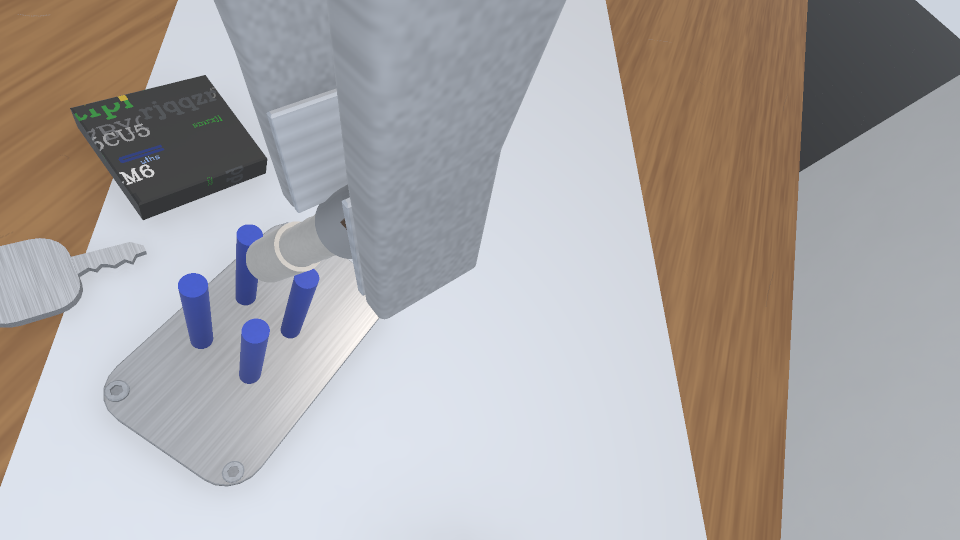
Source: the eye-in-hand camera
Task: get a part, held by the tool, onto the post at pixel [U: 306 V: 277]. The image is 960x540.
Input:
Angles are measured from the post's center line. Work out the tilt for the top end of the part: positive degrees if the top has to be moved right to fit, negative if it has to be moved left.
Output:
-19°
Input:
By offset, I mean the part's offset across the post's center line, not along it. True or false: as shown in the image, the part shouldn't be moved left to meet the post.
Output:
True
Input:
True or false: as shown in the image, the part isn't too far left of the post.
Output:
False
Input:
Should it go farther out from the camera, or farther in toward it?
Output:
Farther out from the camera, 0.8 mm.
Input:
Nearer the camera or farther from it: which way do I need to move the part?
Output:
Farther from it.
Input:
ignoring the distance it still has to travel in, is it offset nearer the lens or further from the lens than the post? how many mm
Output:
nearer the lens, 0.8 mm
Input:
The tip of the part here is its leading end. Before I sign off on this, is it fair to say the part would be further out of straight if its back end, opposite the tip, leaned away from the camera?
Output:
No
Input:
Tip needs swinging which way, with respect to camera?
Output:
Toward the camera.
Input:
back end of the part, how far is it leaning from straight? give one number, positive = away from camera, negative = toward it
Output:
-11°
